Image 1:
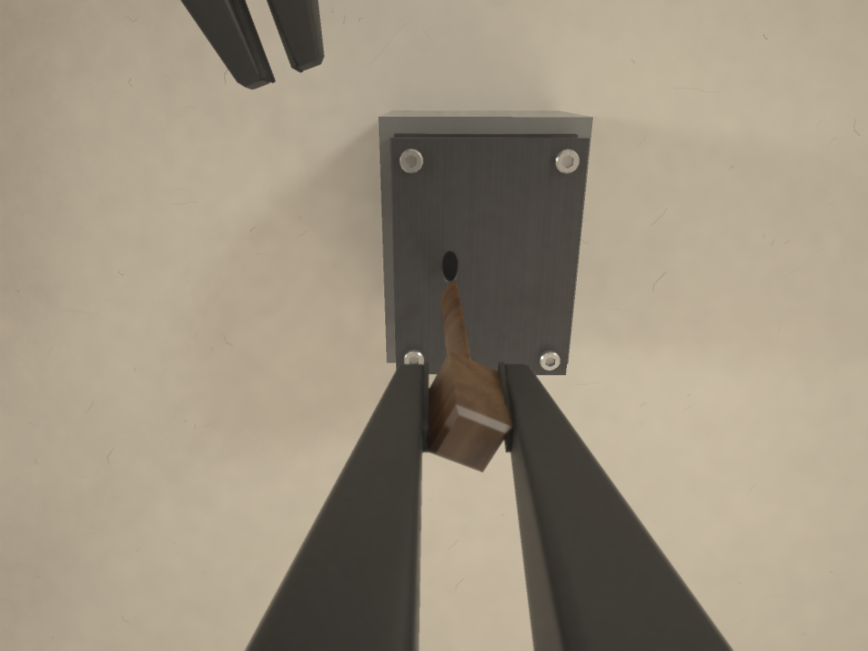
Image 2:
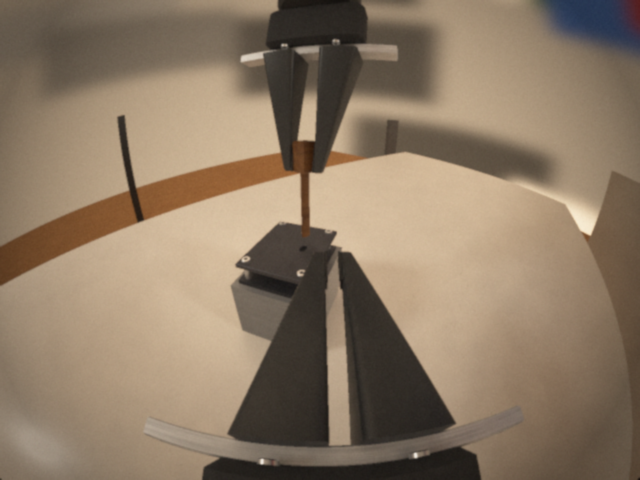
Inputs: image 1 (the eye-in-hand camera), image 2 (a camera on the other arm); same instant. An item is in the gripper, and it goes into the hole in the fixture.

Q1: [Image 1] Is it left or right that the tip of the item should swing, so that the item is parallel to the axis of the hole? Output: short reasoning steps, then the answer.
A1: Tip at (449, 293)
50 mm back along its center line: (463, 391)
If it were straight, that would be at (452, 380)
The difference has a component of 9.9 px right
At about 5.27 px/mm, that's 9.9 / 5.27 = 1.9 mm
Its back end leans asin(1.9 / 50) = 2° that way, so its tip points left
Final answer: right

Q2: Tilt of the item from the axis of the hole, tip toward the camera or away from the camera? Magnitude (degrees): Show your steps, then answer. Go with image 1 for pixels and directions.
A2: If it were straight, the item would be seen about 19° from end-on
It's seen about 22° from end-on
Its back end leans 22 - 19 = 3° away from the camera, so its tip points toward the camera
Final answer: toward, 3°

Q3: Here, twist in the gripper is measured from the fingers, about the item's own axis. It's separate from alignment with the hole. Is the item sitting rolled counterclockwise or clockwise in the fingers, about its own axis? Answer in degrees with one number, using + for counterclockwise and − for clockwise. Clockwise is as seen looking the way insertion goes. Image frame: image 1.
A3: -26

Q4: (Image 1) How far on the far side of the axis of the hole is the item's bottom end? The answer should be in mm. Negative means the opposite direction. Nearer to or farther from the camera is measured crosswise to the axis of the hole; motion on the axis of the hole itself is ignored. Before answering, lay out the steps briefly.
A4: Image 1: tip at (449, 293), hole at (450, 267)
Image 2: tip at (306, 235), hole at (303, 248)
Let g be the gap along the axis, d the offset away from image 1's camera, and s the offset to the right in image 1
s ≈ -0.5 mm
In image 1 it looks 7.0 mm out along the axis: 0.29 g + 0.96 d + 0.01 s = 7.0
In image 2 it looks 8.9 mm out along the axis: 0.85 g + 0.51 d + 0.17 s = 8.9
Solving: g = 7.6 mm, d = 5.0 mm
Final answer: 5.0

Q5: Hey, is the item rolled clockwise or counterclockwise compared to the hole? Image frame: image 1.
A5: clockwise

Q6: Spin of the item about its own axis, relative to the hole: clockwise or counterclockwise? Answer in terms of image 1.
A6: clockwise
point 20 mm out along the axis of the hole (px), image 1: (451, 290)
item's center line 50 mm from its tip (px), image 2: (304, 165)
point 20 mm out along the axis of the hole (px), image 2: (302, 223)
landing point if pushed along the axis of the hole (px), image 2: (306, 244)
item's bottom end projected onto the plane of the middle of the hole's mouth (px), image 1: (449, 284)

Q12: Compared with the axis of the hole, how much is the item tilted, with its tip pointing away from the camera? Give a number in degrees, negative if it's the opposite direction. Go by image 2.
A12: -4

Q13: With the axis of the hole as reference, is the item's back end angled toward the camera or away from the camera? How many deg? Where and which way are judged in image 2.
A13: away, 4°
